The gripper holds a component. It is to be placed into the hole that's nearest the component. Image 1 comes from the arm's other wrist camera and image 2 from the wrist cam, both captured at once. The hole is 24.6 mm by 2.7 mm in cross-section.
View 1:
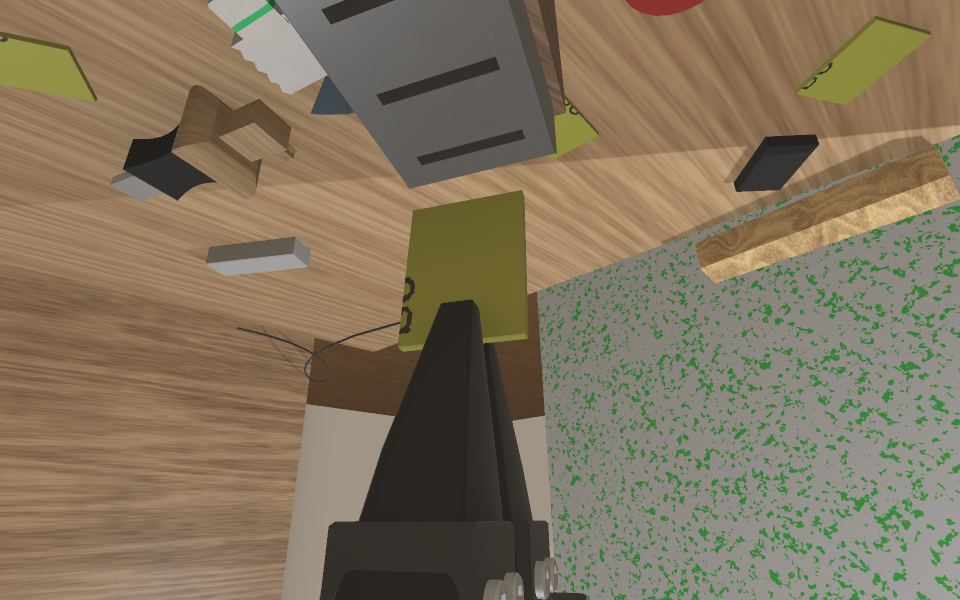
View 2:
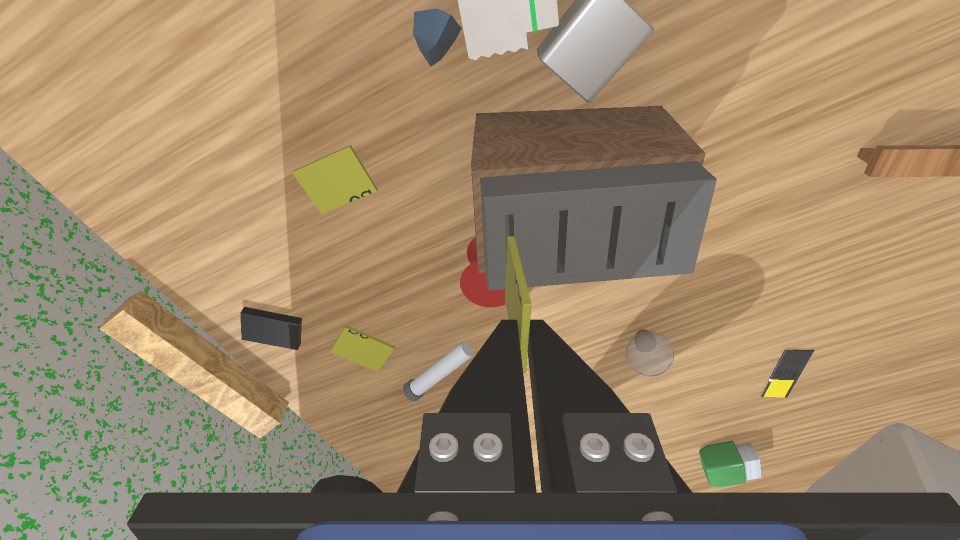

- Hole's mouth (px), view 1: (469, 148)
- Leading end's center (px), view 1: (467, 203)
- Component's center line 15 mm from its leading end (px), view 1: (464, 263)
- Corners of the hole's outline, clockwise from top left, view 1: (416, 157), (521, 129), (525, 138), (421, 165)
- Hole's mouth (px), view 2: (509, 247)
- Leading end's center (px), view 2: (509, 269)
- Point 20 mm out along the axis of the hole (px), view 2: (518, 283)
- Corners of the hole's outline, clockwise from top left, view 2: (505, 214), (513, 214), (514, 276), (506, 277)
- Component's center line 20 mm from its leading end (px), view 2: (518, 311)
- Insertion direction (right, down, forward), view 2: [-0.07, -0.57, 0.82]
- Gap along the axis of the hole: 13.7 mm
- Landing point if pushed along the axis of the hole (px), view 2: (504, 245)
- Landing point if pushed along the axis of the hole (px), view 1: (469, 155)
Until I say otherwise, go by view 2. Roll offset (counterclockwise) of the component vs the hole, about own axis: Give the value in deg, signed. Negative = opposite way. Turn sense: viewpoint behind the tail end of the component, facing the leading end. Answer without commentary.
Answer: -3
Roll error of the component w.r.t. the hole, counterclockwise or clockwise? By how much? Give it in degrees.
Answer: 3° clockwise
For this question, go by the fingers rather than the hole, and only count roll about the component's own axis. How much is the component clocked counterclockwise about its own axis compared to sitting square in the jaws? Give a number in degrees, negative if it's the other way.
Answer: 0
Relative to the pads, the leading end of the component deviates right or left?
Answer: Left
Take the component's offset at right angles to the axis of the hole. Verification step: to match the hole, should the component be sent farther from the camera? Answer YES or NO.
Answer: YES
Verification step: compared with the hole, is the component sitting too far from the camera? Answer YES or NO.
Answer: NO
